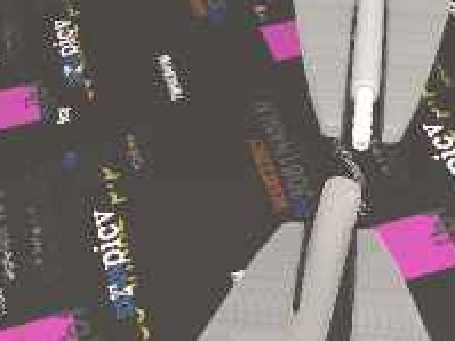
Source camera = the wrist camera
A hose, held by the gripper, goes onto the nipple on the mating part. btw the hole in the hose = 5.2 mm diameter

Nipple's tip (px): [360, 144]
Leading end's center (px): [343, 187]
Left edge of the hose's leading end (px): [325, 184]
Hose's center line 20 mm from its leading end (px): [325, 258]
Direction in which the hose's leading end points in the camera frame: [0.24, -0.82, 0.53]
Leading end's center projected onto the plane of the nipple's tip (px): [347, 143]
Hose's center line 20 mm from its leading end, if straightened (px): [337, 251]
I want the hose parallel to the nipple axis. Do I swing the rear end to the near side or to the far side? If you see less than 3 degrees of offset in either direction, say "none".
Near side
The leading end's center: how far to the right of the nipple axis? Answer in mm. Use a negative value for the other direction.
-3.3
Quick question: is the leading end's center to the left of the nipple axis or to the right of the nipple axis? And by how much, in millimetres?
3.3 mm left
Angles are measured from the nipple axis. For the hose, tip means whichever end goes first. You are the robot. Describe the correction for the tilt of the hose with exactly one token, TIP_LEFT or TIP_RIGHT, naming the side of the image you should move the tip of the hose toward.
TIP_LEFT
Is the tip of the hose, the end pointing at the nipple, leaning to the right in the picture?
Yes
